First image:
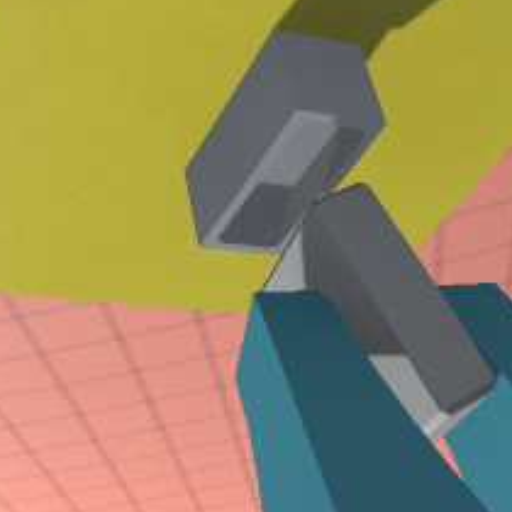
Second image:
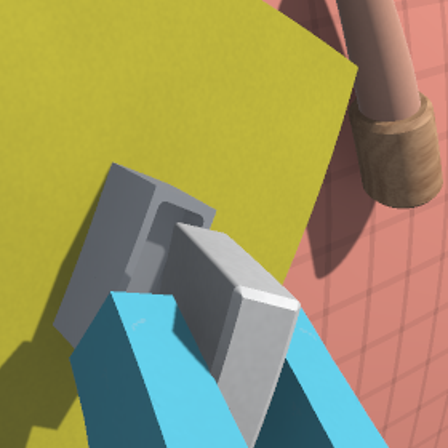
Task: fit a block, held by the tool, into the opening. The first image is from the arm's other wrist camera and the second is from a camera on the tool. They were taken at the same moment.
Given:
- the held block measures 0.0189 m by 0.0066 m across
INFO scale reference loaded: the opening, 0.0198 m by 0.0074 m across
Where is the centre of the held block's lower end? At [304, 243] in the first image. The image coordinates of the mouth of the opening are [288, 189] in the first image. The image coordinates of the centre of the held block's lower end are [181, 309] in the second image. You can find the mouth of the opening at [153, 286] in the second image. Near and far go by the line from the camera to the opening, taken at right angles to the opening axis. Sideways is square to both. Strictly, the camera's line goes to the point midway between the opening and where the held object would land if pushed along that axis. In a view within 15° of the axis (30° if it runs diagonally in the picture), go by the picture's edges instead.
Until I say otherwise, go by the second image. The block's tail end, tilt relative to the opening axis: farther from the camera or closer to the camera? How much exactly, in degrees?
21 degrees closer
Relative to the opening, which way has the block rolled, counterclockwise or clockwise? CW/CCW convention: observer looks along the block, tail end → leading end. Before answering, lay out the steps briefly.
Across its leading end, its midline runs from [161, 382] to [199, 232]
Matched to the opening, that would run from [149, 378] to [212, 236]
So it's rolled about 11° counterclockwise
Answer: counterclockwise
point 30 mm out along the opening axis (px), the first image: [352, 479]
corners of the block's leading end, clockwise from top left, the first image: [312, 201], [357, 182], [296, 280], [254, 298]
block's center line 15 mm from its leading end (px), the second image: [217, 366]
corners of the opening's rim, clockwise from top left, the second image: [161, 199], [205, 217], [143, 365], [99, 354]
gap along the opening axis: 6.3 mm
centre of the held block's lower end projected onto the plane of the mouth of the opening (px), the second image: [152, 286]
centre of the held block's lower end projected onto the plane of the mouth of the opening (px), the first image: [290, 189]
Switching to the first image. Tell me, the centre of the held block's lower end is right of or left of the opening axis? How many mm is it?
0.2 mm right
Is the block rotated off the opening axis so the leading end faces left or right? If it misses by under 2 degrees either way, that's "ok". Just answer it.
left
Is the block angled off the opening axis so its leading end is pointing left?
yes
